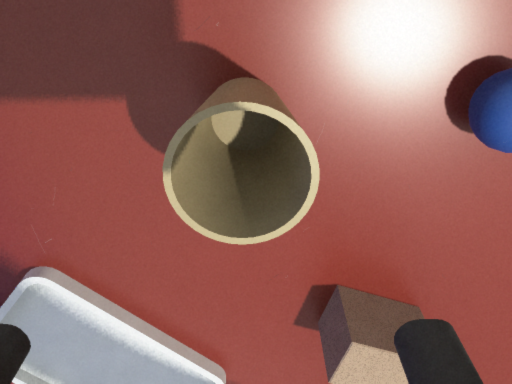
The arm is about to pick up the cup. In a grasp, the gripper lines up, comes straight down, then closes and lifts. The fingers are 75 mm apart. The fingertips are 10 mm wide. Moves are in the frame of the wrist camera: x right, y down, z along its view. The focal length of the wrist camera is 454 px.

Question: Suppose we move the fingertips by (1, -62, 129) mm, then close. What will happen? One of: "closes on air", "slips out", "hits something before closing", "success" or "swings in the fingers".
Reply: success

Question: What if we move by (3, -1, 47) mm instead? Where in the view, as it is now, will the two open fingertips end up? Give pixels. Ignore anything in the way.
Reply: (117, 286) and (358, 283)

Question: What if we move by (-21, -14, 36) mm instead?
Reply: (22, 248) and (282, 245)

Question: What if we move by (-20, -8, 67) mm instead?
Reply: (70, 254) and (280, 252)

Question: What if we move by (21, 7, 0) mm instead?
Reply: (134, 370) and (494, 366)

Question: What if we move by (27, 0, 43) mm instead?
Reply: (191, 291) and (439, 288)

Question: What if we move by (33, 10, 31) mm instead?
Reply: (207, 339) and (479, 336)
